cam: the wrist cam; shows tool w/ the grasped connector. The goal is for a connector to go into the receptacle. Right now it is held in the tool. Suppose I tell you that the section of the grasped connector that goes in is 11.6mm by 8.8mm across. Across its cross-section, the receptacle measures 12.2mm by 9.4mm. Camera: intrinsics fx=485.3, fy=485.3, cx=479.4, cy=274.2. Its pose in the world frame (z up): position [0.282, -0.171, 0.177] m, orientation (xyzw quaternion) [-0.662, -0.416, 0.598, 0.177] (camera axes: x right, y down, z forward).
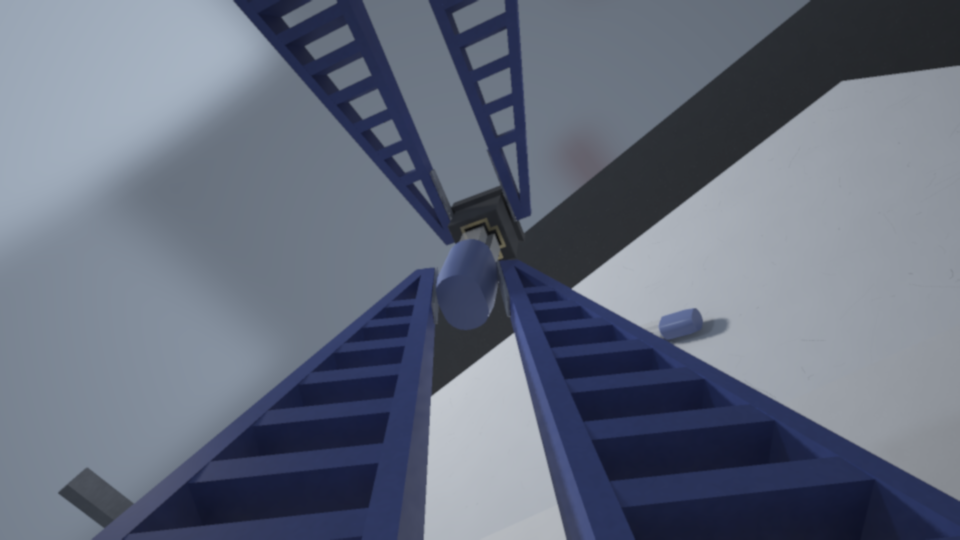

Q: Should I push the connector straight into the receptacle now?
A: Yes. It's lined up and straight, so slide it straight in.

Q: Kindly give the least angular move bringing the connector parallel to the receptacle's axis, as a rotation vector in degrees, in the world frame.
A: [0, 0, 0]

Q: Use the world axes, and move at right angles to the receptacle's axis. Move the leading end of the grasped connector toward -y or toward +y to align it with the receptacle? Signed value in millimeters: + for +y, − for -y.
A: 0.0

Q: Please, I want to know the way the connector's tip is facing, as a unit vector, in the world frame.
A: [-1.00, 0.09, 0.02]

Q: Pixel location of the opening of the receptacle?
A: [481, 242]

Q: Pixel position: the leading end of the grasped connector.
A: [480, 246]

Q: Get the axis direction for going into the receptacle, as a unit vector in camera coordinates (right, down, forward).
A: [0.12, -0.41, 0.90]

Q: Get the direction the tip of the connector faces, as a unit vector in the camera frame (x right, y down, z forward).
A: [0.12, -0.41, 0.90]

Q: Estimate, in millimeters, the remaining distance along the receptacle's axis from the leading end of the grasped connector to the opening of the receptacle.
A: 3.2 mm

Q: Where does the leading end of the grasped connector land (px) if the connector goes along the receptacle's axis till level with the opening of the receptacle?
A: [481, 242]
